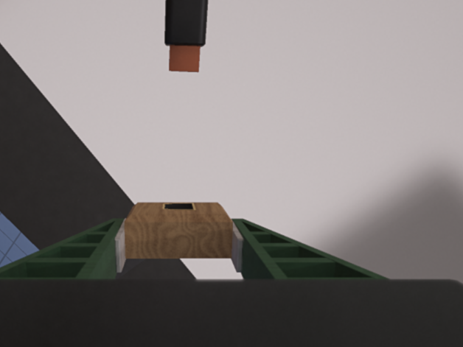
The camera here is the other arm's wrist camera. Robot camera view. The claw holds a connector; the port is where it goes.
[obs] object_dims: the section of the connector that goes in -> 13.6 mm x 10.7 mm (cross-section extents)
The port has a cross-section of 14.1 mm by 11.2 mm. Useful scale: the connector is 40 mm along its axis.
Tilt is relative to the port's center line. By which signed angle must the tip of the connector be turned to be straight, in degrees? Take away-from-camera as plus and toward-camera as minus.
-9.9°

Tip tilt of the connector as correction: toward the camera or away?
As correction, the tip should be tilted 9.9° toward the camera.

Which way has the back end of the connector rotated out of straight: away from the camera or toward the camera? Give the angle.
Toward the camera, 9.9°

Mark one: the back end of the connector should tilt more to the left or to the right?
left

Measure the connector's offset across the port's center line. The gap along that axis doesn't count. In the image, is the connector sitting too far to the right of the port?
Yes
